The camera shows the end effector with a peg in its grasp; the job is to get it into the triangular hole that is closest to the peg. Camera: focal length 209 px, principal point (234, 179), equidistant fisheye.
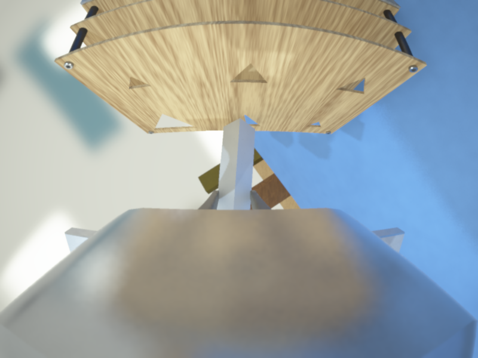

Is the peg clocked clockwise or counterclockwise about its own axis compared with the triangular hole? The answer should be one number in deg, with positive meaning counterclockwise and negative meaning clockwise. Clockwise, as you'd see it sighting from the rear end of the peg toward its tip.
0

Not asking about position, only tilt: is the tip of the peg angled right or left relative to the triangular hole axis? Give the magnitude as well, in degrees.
4° right

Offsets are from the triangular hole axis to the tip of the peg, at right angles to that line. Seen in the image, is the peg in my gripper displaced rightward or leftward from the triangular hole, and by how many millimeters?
Leftward, 4 mm

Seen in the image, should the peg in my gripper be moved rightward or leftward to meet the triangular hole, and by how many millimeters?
Rightward, 4 mm
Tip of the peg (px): (239, 124)
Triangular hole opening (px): (244, 122)
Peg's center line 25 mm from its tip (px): (237, 157)
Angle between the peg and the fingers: 74°
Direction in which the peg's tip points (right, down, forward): [0.07, -0.99, 0.07]
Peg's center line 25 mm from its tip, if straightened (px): (239, 157)
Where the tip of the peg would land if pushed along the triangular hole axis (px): (239, 121)
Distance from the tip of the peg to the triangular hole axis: 0.4 cm
